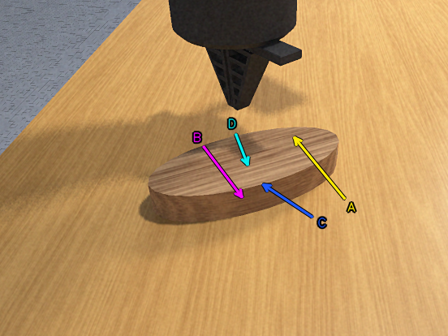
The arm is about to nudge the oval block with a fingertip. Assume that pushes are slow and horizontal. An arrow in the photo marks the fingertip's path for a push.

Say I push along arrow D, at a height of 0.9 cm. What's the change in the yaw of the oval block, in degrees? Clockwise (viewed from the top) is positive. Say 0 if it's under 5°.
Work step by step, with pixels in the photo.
The push goes from [235, 134] to [247, 164].
In the photo, it goes mostly down.
The center of mass is at [249, 170].
The push's line passes through the center of mass.
Pushing down, through the center of mass, slides it with almost no turn.
Answer: 0
